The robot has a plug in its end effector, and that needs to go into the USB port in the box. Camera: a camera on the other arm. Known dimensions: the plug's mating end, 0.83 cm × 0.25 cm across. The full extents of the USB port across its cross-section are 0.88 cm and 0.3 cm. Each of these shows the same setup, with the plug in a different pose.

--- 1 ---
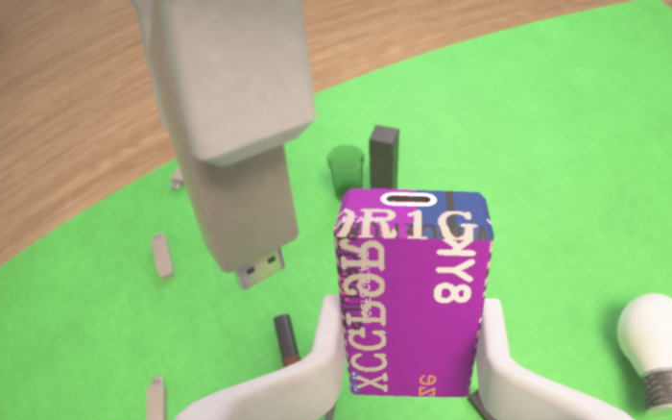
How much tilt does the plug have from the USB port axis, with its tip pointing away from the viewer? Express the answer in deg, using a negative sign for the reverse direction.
+7.1
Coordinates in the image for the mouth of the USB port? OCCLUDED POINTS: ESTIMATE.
[408, 199]
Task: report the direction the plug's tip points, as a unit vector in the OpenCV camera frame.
[-0.03, 0.68, 0.73]

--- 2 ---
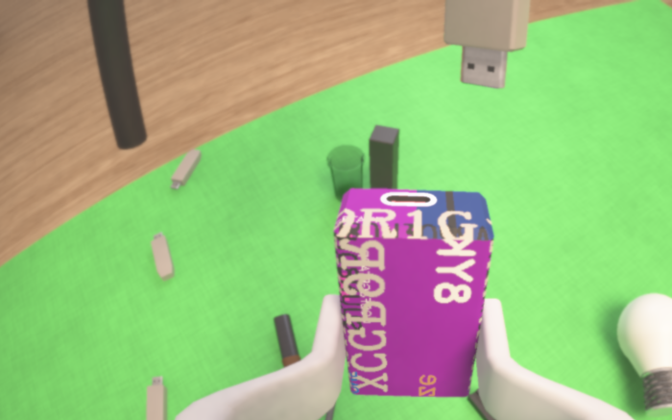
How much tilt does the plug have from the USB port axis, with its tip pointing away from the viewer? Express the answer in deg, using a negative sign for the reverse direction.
-4.0
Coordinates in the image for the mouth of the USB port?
[408, 199]
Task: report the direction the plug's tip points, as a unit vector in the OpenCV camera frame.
[-0.03, 0.81, 0.58]

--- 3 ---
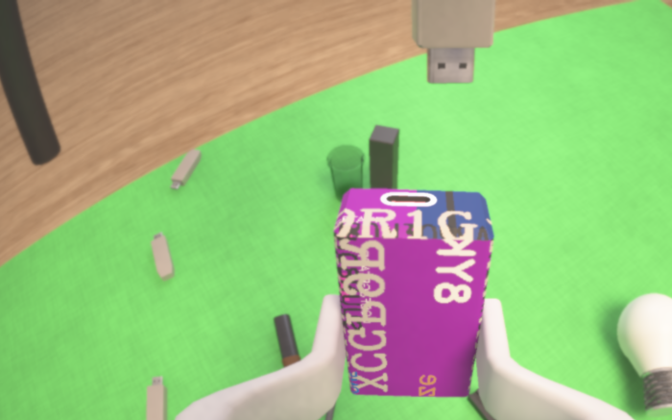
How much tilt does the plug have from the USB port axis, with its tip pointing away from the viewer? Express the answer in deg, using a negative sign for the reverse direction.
+1.3
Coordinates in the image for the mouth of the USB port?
[408, 199]
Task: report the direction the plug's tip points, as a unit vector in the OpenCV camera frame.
[0.00, 0.76, 0.66]

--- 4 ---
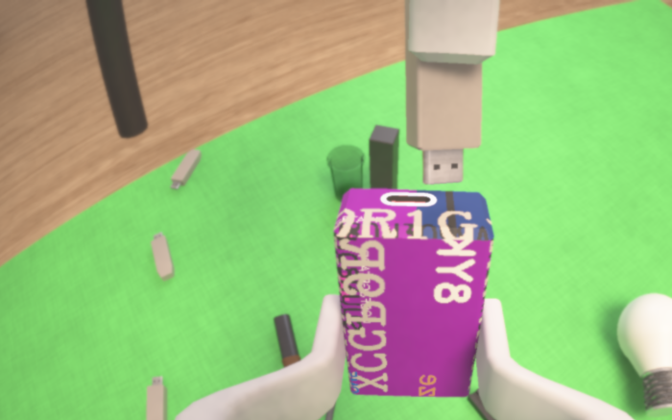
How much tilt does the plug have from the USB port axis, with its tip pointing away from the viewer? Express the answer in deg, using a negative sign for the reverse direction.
-14.3
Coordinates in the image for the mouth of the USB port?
[408, 199]
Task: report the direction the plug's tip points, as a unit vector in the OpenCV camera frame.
[0.01, 0.90, 0.43]

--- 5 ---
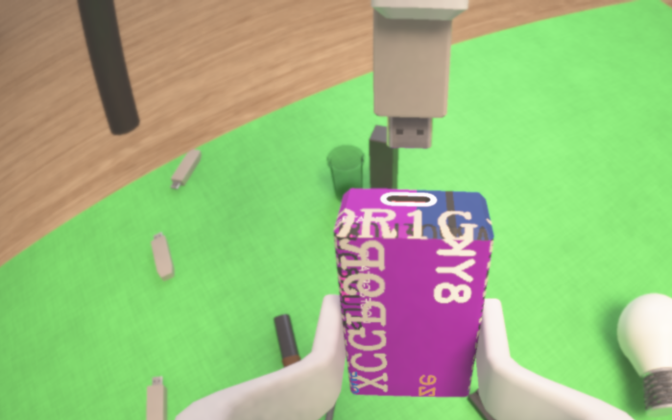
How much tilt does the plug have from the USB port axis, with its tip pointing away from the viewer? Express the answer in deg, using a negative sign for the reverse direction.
0.0
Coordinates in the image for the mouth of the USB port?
[408, 199]
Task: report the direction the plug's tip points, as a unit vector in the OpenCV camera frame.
[-0.03, 0.77, 0.64]

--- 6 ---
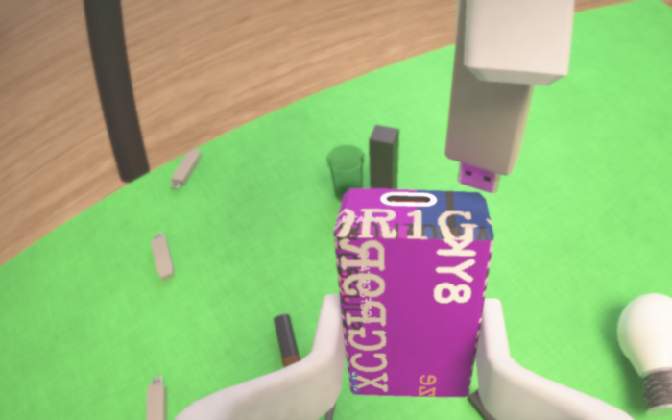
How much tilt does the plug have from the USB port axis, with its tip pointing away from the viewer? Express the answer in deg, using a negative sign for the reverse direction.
+11.3
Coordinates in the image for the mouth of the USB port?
[408, 199]
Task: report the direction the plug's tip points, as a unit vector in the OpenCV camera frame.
[-0.05, 0.63, 0.78]

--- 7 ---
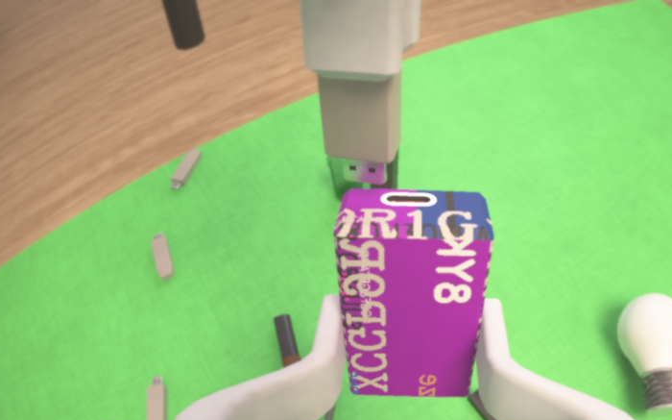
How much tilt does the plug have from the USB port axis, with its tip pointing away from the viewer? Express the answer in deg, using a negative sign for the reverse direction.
+10.3
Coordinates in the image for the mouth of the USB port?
[408, 199]
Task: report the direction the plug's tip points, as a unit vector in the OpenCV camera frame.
[-0.04, 0.64, 0.77]

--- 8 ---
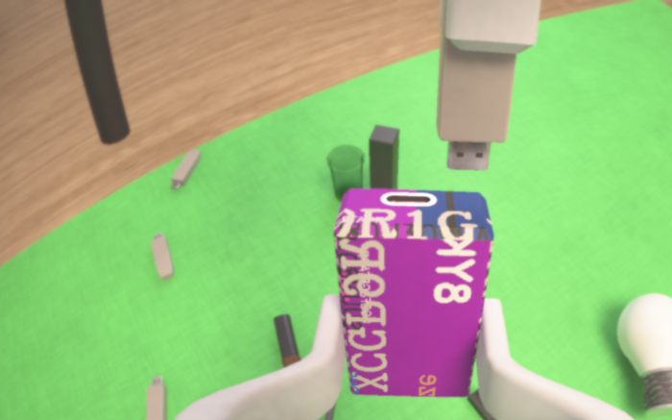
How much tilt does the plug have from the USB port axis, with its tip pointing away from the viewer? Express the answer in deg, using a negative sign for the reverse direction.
0.0
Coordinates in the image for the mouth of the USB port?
[408, 199]
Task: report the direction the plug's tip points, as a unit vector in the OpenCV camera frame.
[-0.03, 0.77, 0.64]
